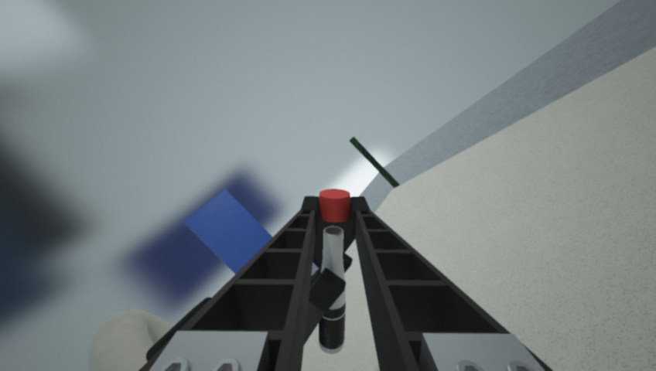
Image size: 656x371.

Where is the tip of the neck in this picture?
(333, 230)

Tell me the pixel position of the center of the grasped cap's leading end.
(334, 216)

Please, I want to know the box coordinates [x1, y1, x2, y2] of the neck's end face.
[323, 226, 343, 235]

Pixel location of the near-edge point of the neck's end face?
(333, 235)

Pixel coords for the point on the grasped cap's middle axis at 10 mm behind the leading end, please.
(334, 199)

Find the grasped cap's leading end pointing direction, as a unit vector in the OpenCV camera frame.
[0.00, 0.96, 0.28]

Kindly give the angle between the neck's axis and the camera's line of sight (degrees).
62

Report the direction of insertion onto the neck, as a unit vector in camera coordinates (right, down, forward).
[-0.01, 0.96, 0.29]

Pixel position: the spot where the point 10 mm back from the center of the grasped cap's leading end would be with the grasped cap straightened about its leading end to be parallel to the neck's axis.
(334, 199)

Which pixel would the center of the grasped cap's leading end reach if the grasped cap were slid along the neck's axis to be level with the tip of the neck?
(334, 231)
